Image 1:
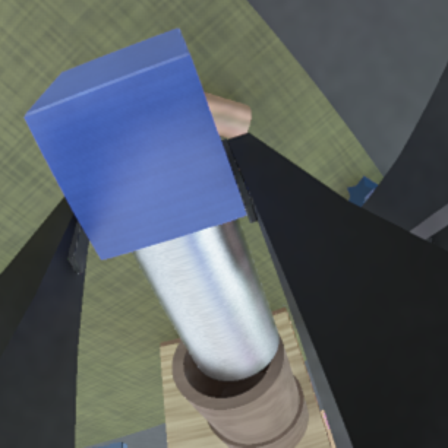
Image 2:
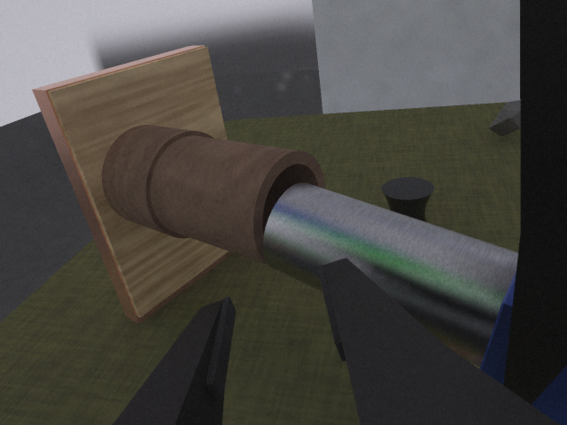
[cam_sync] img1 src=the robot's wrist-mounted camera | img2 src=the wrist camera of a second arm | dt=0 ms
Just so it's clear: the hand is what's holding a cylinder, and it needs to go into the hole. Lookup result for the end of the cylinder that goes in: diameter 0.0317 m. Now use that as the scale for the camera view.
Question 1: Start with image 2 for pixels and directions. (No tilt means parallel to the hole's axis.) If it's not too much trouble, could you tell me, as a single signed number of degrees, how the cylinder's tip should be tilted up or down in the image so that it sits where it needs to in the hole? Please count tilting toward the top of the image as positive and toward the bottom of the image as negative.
-6°
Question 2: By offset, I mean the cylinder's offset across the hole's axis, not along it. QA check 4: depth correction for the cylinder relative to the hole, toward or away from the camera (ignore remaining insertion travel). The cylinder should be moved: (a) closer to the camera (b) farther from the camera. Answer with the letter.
b
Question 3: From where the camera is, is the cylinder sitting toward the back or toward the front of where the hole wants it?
front
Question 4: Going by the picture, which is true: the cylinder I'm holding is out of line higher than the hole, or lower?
lower
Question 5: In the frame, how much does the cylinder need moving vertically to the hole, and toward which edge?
5.5 mm, toward the top edge
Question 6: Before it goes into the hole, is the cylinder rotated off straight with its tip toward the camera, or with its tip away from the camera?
It's rotated with its tip toward the camera.
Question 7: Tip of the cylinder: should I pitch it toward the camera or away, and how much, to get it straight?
Away, 5°
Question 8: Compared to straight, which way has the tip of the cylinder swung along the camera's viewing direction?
Toward the camera
